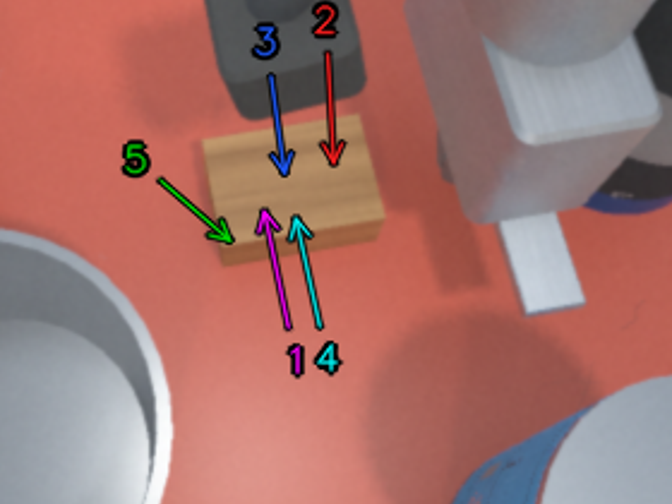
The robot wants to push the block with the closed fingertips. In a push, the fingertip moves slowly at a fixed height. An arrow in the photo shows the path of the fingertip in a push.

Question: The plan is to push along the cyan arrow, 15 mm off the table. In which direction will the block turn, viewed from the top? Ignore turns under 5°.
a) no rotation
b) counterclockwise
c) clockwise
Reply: a
